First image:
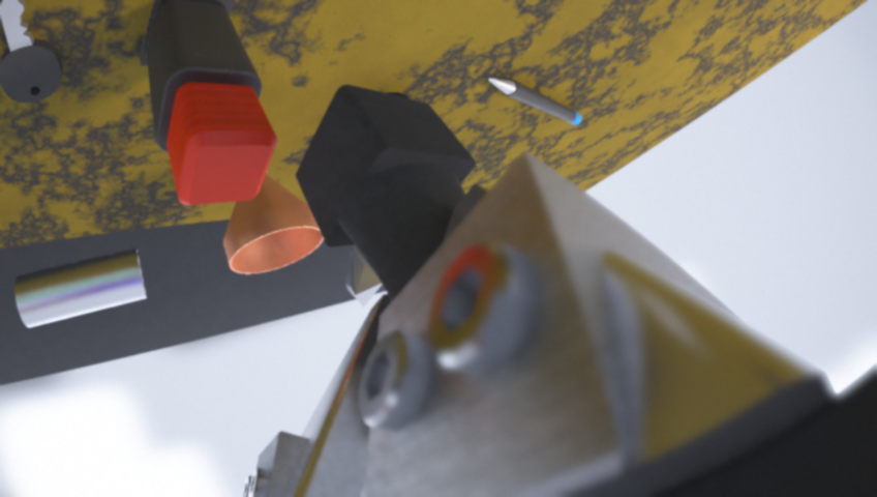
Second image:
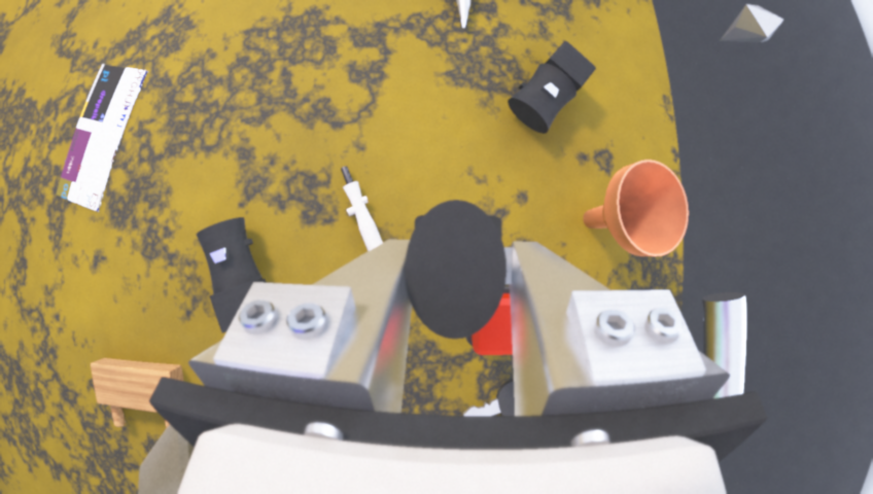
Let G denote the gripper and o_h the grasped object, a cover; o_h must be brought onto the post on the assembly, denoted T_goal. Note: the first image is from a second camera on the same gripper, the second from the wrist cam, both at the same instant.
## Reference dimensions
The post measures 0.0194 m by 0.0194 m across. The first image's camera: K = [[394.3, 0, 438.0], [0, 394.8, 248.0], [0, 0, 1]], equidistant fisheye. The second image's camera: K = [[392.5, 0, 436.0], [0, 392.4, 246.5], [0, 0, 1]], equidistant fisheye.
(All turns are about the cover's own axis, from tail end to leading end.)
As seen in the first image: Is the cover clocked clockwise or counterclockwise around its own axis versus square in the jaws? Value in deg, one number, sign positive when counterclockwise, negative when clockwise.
0
